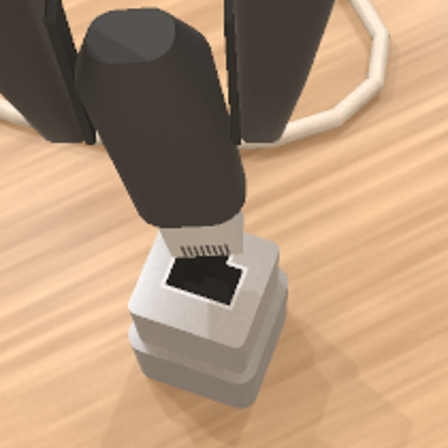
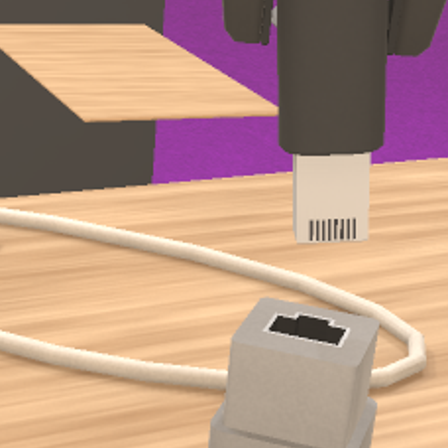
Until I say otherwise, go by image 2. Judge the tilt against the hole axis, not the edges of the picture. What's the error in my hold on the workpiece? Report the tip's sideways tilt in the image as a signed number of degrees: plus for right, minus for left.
7°

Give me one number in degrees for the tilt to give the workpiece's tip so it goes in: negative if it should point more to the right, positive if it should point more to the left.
+7°

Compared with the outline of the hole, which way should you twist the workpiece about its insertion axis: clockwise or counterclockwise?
Twist it clockwise.

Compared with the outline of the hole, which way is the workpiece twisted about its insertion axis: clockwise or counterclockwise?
It's twisted counterclockwise.

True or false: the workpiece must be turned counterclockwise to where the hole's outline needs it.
False

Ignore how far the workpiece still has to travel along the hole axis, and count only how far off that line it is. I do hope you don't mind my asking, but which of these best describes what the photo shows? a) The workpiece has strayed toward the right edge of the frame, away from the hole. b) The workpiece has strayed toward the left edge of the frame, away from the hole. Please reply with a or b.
a

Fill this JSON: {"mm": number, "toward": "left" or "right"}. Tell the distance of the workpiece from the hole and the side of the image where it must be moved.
{"mm": 1.6, "toward": "left"}
